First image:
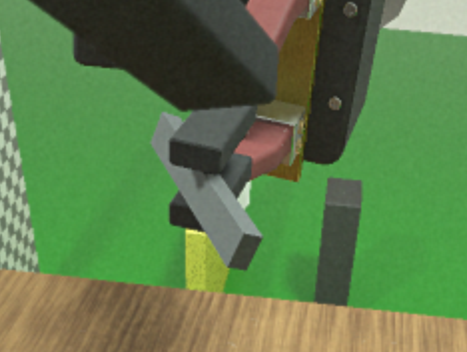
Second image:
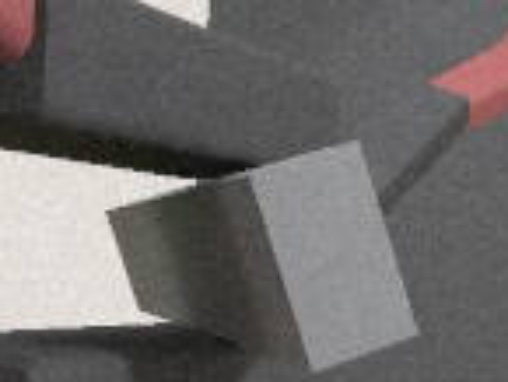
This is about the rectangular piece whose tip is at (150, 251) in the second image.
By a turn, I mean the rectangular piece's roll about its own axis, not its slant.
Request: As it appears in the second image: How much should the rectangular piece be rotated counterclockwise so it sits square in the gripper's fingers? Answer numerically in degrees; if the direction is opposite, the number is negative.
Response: -21
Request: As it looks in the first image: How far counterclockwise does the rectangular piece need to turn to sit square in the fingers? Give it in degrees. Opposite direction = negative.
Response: +21
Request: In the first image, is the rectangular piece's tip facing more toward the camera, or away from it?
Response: toward
